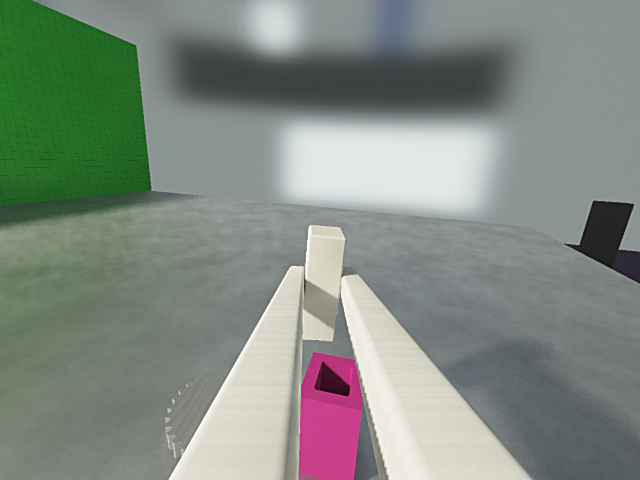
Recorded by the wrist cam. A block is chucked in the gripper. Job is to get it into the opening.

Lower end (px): (316, 329)
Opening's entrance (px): (334, 377)
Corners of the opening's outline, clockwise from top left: (322, 361), (353, 367), (348, 396), (313, 389)
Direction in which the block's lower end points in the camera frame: [-0.09, 0.96, 0.28]
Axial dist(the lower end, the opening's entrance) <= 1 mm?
No
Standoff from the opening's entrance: 20.0 mm
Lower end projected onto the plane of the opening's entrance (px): (314, 368)
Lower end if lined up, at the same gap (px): (337, 337)
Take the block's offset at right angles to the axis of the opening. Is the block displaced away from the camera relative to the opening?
Yes
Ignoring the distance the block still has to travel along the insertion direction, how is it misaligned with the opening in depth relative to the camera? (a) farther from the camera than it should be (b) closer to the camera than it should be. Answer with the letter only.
a
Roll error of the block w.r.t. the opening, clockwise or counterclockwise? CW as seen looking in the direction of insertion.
Counterclockwise
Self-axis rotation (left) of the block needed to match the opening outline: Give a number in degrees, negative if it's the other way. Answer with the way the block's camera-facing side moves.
+14
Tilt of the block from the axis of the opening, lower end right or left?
Left
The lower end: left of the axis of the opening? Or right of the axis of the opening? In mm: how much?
Left, 9.3 mm
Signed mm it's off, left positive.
9.3 mm
